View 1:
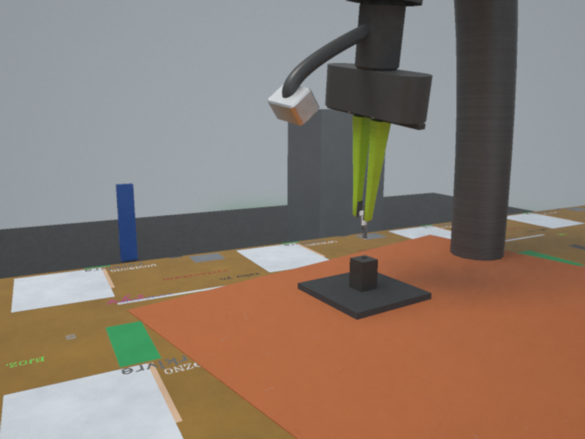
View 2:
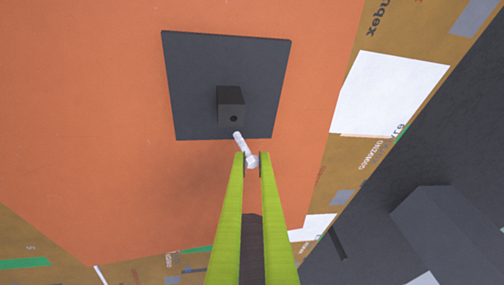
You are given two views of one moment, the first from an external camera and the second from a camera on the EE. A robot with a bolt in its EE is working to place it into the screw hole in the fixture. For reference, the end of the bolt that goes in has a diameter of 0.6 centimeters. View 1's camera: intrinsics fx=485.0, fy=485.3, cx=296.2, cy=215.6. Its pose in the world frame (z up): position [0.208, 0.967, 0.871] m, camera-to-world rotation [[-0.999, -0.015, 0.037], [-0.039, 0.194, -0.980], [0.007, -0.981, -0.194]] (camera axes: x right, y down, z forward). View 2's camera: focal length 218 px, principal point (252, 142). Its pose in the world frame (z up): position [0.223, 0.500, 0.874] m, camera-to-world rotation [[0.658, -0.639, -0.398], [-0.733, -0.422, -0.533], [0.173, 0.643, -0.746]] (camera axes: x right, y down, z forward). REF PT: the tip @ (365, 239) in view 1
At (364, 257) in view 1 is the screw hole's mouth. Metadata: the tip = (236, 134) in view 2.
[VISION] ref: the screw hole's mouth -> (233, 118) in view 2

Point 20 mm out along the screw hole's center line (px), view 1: (365, 241)
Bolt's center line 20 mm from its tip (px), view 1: (364, 222)
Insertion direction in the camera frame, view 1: [-0.01, 0.98, 0.19]
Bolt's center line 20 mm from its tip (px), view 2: (246, 152)
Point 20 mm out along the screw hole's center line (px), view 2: (236, 132)
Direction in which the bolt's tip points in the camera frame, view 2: [-0.43, -0.70, 0.56]
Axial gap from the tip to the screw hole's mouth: 22.7 mm
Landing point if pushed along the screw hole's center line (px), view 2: (233, 118)
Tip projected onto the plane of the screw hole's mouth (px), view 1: (364, 258)
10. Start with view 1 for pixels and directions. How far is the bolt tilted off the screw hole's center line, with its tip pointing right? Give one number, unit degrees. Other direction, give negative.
5
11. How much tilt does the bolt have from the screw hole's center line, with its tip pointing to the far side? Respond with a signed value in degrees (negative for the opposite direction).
-18
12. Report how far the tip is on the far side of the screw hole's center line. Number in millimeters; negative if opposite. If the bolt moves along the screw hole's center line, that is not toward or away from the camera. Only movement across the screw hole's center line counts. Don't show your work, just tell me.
-0.6
